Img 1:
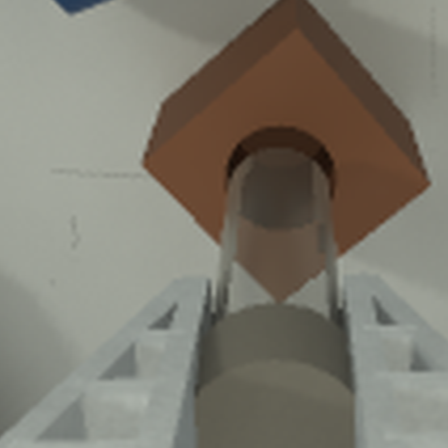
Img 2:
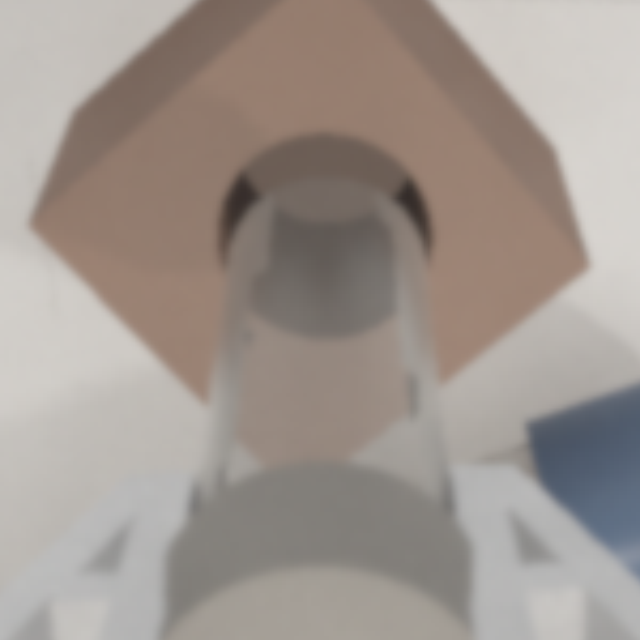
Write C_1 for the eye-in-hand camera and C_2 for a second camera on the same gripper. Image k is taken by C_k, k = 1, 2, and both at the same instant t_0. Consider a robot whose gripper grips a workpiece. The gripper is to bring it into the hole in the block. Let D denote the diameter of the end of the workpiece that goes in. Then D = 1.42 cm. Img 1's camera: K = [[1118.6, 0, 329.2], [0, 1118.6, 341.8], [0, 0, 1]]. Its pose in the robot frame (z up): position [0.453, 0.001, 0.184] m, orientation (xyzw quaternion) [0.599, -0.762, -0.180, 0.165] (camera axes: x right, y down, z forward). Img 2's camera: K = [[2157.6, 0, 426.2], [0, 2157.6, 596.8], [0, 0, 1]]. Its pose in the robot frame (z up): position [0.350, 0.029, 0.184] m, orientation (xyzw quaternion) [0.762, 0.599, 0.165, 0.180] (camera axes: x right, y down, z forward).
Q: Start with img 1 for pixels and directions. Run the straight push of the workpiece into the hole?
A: Yes. It's lined up and straight, so slide it straight in.
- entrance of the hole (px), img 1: (280, 179)
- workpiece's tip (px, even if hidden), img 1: (279, 194)
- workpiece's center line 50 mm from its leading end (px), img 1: (276, 372)
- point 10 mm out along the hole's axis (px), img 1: (280, 204)
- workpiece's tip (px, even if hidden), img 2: (327, 268)
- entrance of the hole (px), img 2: (325, 238)
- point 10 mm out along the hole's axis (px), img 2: (324, 285)
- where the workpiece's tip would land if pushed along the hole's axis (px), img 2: (327, 240)
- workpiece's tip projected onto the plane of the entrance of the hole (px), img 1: (279, 178)
